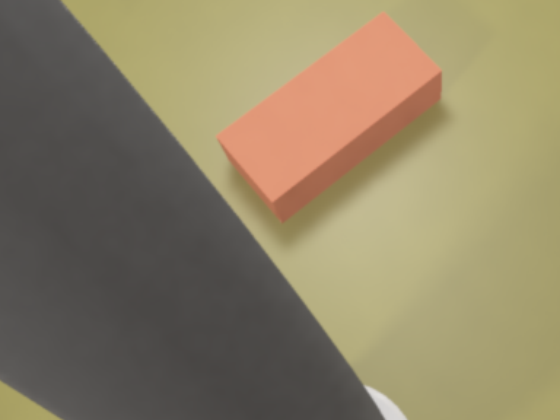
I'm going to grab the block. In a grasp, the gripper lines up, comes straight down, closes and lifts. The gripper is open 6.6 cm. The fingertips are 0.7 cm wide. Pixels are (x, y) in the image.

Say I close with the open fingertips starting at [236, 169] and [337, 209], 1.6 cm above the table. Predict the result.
A finger hits the block on the way in.
